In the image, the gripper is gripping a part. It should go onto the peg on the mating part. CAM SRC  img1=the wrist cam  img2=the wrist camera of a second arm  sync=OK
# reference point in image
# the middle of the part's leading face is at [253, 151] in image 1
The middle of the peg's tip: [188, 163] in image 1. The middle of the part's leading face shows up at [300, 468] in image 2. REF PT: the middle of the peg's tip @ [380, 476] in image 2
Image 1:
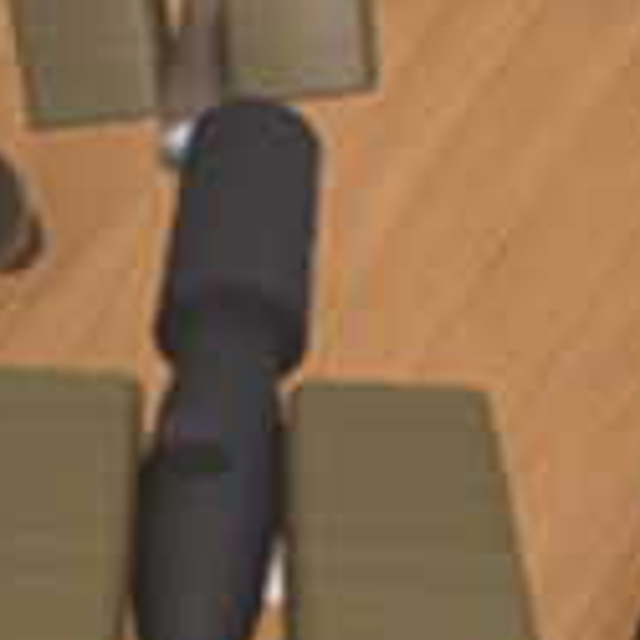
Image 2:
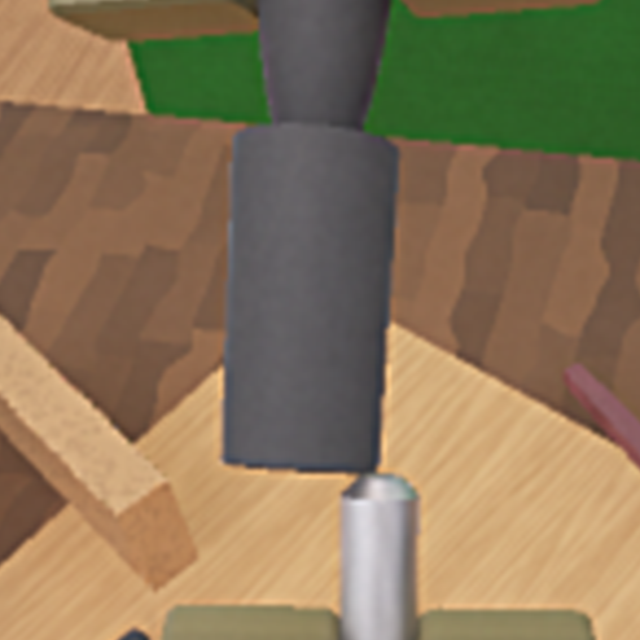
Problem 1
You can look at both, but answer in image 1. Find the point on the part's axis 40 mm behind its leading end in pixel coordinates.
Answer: [205, 533]
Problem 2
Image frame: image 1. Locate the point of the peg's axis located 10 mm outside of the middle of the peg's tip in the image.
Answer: [180, 232]
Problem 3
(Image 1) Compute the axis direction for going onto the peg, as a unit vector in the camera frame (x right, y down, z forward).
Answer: [0.05, -0.70, 0.71]
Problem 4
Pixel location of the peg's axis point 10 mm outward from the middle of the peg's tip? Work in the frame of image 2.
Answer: [381, 338]
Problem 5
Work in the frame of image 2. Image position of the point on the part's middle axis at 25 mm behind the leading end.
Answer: [318, 106]
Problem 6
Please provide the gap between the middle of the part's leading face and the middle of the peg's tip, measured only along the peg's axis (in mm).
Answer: 1 mm
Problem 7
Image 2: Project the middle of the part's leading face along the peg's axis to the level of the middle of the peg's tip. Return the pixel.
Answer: [300, 477]
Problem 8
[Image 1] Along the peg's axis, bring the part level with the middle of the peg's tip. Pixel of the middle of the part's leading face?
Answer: [254, 147]
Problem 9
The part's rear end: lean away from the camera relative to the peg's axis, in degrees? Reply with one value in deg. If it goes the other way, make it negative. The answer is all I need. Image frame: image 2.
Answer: 4
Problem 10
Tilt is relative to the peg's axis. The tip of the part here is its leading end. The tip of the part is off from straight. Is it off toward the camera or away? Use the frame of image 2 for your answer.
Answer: toward
